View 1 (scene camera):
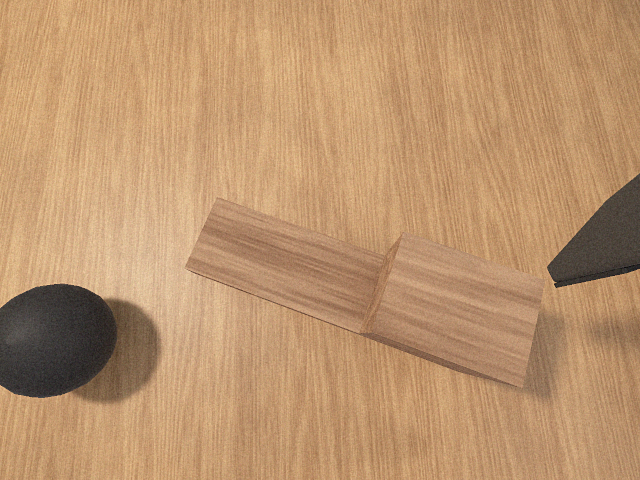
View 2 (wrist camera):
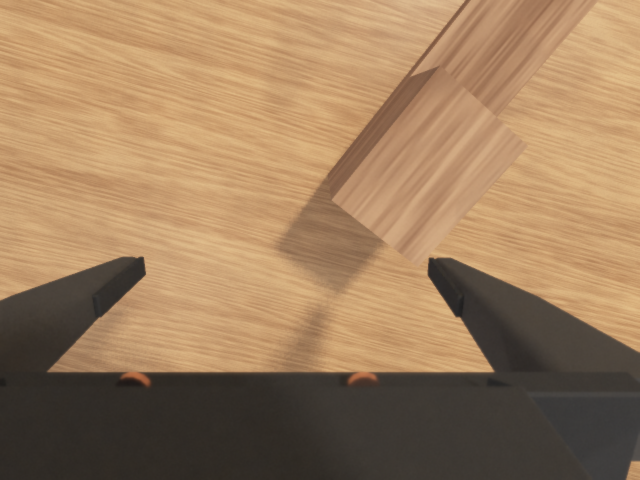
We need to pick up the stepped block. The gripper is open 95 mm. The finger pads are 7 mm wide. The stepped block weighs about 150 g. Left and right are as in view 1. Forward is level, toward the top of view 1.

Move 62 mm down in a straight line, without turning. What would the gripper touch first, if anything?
The stepped block
